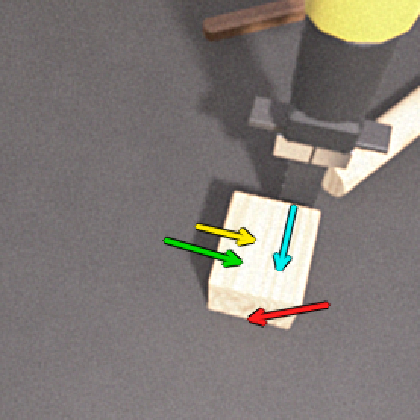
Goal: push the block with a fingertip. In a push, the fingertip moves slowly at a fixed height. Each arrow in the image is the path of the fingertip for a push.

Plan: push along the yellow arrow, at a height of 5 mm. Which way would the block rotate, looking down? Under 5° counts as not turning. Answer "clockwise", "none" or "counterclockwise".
clockwise
